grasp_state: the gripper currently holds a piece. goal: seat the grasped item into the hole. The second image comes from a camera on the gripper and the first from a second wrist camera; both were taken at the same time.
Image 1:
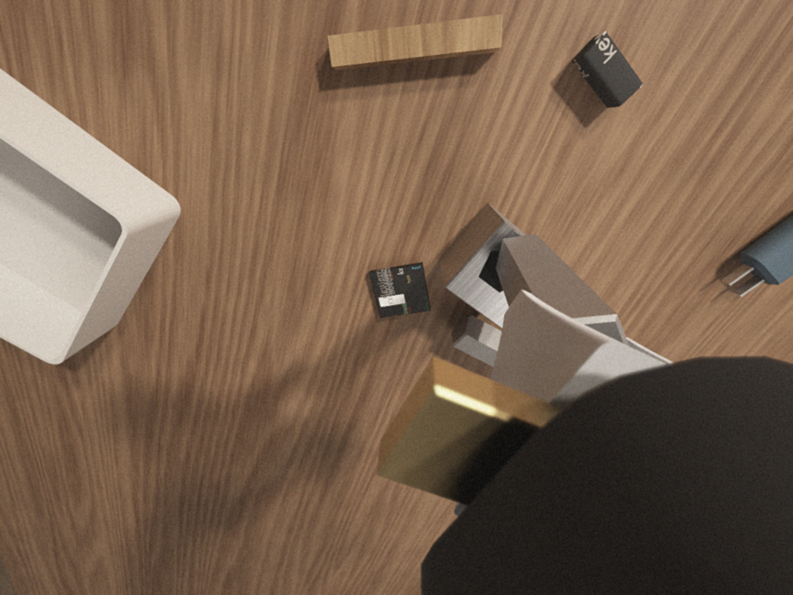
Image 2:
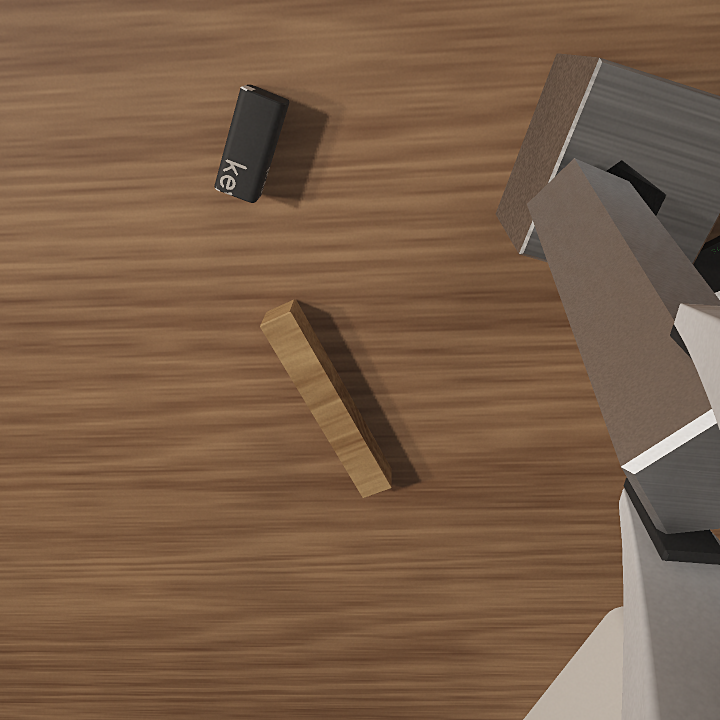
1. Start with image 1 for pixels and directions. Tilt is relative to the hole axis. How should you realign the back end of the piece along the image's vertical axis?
Tilt it down
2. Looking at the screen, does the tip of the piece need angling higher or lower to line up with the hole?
Higher
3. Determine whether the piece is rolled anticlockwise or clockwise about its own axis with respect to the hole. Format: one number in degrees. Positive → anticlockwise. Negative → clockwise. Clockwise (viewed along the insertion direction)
12.3
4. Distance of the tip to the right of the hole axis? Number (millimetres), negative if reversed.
6.3
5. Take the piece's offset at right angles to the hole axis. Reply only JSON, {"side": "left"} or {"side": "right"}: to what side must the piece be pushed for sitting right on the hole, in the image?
{"side": "left"}
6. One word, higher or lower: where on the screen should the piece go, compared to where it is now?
lower
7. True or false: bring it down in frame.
True
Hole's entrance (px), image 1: [503, 270]
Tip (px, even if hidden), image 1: [520, 256]
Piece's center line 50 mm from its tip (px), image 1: [541, 290]
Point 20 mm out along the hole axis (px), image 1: [512, 286]
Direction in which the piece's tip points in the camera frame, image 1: [0.17, -0.37, 0.91]
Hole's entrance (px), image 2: [614, 212]
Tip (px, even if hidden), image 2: [577, 206]
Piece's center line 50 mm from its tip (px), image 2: [628, 303]
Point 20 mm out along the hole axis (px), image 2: [640, 232]
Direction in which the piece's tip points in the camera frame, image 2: [0.08, -0.58, 0.81]
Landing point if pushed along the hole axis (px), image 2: [573, 202]
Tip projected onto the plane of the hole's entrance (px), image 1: [518, 253]
